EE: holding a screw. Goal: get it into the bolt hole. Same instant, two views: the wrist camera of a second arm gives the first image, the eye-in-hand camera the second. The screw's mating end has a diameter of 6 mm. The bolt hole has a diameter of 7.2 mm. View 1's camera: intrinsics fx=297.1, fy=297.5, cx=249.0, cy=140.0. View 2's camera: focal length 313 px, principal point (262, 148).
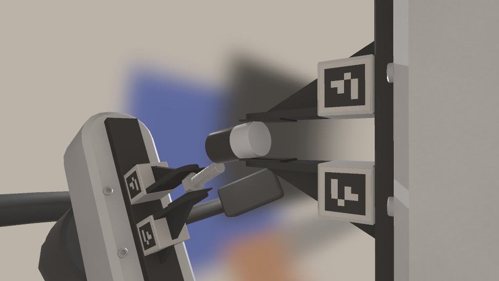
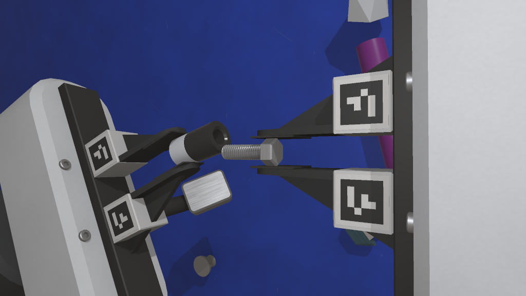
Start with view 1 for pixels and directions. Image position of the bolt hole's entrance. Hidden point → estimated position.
(217, 147)
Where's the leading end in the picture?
(220, 166)
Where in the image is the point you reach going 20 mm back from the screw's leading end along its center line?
(194, 182)
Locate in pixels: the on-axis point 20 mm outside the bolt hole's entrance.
(189, 154)
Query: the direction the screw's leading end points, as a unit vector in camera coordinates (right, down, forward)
[0.67, -0.45, -0.59]
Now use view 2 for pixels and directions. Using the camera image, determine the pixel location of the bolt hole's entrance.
(220, 136)
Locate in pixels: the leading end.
(225, 152)
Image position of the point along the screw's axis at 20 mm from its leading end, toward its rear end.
(269, 152)
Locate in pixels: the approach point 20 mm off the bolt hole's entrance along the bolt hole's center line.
(258, 119)
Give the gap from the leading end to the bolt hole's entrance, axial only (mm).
3.3 mm
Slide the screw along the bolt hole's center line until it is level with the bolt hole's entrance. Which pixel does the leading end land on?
(219, 154)
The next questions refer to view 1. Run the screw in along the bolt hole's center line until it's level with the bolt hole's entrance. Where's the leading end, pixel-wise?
(225, 165)
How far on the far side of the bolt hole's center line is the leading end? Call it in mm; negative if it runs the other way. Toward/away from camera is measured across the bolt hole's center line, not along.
2.5
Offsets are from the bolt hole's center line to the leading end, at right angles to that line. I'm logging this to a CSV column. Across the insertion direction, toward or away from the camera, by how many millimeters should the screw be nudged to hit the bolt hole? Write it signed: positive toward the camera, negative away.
2.5
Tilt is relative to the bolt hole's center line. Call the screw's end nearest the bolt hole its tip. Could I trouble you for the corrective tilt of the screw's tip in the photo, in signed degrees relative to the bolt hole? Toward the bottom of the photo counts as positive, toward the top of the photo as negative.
+17°
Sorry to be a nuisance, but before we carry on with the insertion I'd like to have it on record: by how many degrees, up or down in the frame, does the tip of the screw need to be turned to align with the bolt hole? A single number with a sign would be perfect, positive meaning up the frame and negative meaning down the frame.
-17°
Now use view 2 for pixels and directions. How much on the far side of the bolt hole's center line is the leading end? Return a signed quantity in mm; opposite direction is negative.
-5.0
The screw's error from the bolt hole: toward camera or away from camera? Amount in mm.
Toward camera, 5.0 mm.
